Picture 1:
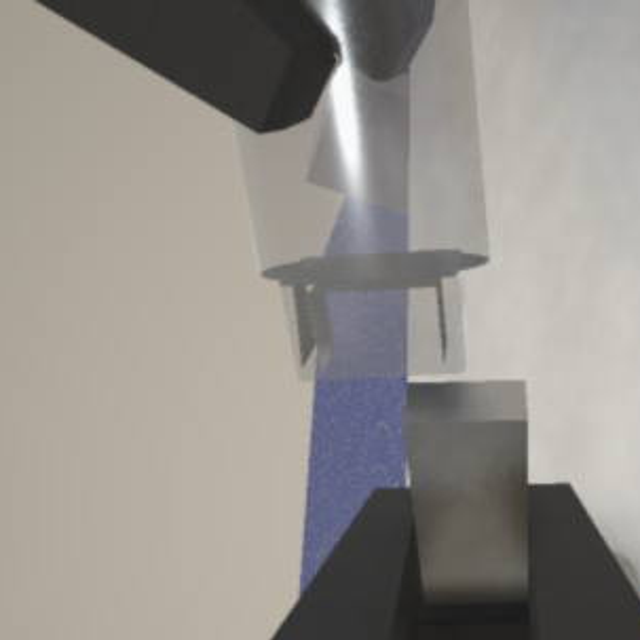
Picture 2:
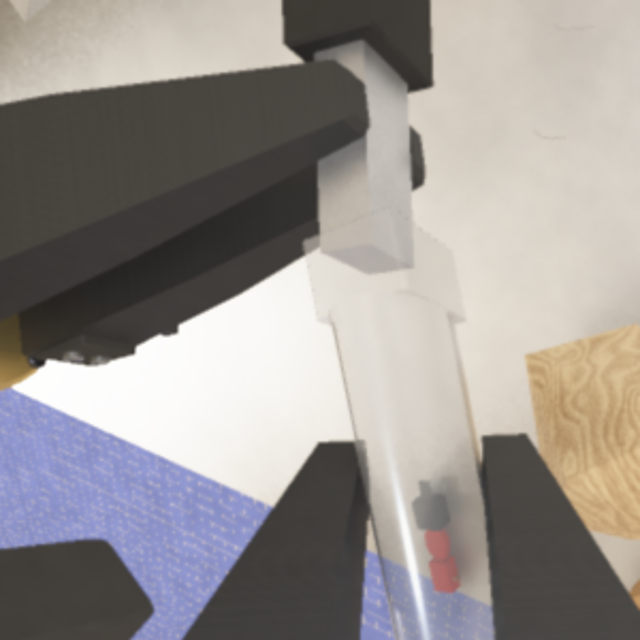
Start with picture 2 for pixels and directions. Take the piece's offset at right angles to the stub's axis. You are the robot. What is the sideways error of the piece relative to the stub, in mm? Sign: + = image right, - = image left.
+2 mm
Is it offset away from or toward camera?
Toward
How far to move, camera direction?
15 mm away from the camera.
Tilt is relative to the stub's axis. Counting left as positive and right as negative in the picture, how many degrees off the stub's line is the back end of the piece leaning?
-8°
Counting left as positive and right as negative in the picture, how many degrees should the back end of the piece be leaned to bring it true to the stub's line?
8°
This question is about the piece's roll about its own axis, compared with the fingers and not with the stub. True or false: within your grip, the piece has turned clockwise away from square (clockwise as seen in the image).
False
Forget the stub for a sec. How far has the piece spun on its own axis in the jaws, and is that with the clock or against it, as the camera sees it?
24 degrees against the clock
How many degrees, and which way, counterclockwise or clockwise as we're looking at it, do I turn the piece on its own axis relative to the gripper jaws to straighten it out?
24 degrees clockwise
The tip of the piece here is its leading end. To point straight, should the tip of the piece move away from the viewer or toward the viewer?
toward
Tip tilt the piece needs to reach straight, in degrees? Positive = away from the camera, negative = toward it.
-7°
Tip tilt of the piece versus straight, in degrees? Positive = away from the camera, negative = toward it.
+7°
